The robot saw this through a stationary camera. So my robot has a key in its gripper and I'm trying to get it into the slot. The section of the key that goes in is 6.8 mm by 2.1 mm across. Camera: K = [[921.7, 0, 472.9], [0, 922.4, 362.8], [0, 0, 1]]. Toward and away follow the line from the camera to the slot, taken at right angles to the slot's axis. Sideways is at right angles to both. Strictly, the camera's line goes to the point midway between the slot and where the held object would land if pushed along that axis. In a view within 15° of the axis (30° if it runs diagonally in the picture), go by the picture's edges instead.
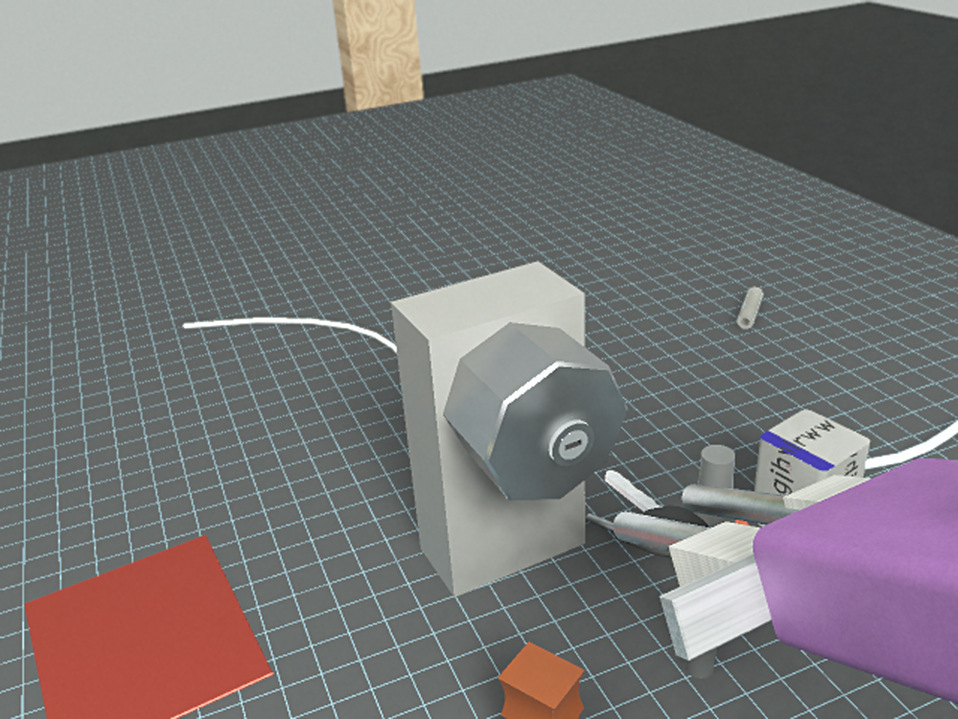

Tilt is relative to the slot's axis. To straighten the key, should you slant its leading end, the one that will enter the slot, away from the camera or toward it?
toward
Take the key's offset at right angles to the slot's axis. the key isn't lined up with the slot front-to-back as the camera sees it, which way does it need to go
back, away from the camera
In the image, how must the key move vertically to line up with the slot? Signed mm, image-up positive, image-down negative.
-1.3 mm
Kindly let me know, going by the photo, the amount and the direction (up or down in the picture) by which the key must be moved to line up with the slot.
Down, 1.3 mm
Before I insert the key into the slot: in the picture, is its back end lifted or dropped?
Lifted
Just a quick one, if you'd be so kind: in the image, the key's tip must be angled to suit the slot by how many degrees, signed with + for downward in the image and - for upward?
-3°
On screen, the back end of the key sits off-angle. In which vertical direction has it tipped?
Up
